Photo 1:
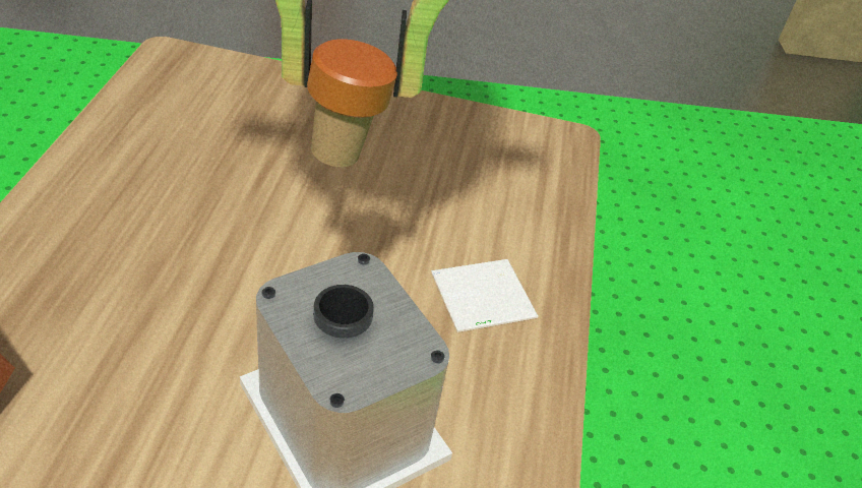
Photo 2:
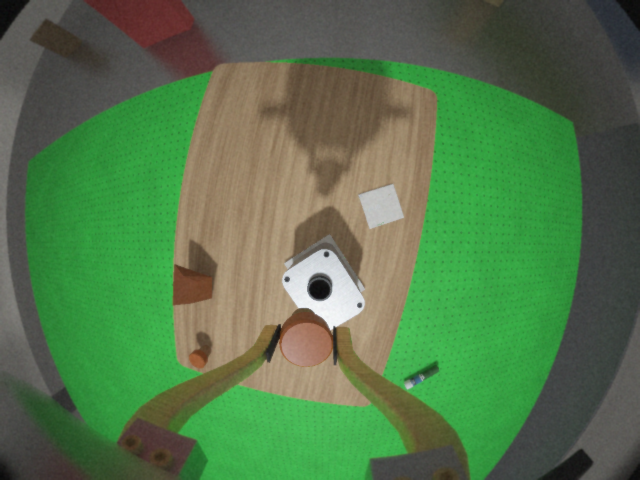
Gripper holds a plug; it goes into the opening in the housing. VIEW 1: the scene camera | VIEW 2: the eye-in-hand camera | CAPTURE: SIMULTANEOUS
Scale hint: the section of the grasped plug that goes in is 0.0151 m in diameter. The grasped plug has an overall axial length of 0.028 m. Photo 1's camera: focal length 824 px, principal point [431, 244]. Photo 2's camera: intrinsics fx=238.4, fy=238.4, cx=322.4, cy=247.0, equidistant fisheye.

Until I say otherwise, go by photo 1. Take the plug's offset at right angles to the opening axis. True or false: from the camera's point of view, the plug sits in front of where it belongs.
False
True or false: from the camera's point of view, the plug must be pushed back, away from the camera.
False
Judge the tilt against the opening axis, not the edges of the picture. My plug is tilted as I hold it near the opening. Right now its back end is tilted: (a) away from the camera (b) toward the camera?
a
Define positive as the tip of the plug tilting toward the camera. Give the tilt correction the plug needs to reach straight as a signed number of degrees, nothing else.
-3
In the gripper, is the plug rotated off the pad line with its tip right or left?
Left
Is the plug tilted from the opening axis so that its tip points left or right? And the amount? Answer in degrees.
8 degrees left
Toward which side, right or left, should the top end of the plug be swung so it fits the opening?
left
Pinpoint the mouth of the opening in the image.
[343, 305]
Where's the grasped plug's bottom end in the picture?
[335, 152]
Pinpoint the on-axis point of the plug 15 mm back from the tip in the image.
[345, 105]
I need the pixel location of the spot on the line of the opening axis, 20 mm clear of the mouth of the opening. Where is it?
[347, 261]
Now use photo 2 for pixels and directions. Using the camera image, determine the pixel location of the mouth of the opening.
[319, 289]
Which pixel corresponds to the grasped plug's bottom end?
[303, 319]
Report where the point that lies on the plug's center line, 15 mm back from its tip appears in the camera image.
[305, 331]
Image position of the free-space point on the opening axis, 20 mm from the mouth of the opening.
[318, 298]
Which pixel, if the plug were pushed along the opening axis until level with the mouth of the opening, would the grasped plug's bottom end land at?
[312, 286]
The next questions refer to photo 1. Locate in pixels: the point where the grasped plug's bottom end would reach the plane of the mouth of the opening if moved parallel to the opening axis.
[327, 298]
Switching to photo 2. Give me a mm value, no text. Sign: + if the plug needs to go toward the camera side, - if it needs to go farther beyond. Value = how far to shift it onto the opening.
-1.3
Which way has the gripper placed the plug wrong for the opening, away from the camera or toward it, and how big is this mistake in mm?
Toward the camera, 1.3 mm.
